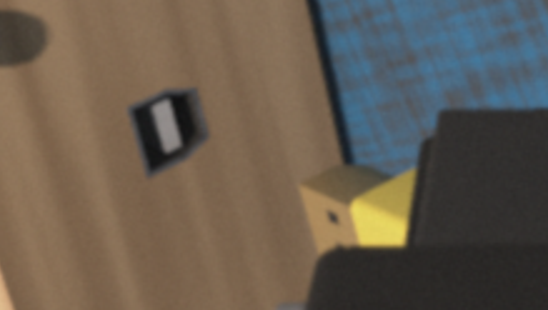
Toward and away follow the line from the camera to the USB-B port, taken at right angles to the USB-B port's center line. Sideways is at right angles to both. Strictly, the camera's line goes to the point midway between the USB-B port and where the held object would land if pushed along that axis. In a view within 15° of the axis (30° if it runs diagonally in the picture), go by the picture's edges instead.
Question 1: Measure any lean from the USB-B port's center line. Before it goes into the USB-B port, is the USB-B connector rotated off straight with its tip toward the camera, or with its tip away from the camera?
It's rotated with its tip away from the camera.
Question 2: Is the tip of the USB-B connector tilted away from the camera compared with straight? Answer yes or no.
yes
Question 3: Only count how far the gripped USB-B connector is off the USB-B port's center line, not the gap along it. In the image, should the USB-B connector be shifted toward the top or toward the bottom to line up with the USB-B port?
Toward the bottom
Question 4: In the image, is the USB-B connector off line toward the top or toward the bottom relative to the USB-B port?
Toward the top
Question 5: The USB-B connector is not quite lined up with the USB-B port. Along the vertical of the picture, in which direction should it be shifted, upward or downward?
Downward
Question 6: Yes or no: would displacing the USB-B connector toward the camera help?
No
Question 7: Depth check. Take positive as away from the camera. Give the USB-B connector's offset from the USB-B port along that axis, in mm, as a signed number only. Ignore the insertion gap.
-3.0
